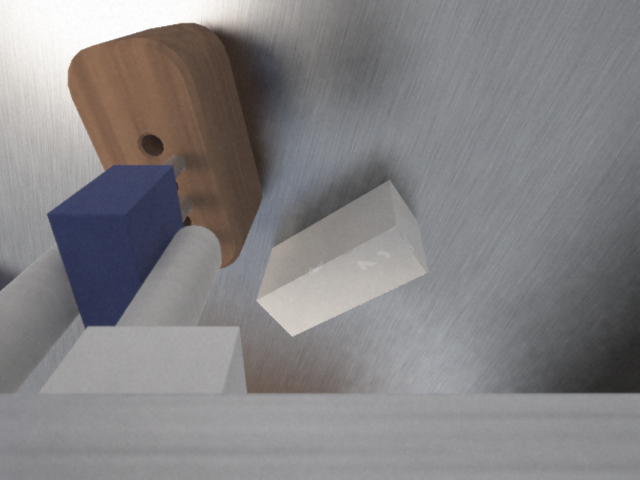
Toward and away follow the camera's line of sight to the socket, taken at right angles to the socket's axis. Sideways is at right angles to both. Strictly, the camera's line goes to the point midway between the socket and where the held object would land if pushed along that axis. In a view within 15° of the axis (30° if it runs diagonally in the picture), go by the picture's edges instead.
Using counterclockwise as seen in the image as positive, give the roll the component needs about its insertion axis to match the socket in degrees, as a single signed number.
9
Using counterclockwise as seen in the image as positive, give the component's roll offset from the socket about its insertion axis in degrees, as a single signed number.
-9
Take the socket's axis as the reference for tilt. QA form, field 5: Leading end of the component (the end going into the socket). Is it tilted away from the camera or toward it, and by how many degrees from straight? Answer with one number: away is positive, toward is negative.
7°
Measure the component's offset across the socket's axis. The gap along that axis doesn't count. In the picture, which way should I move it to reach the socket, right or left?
left
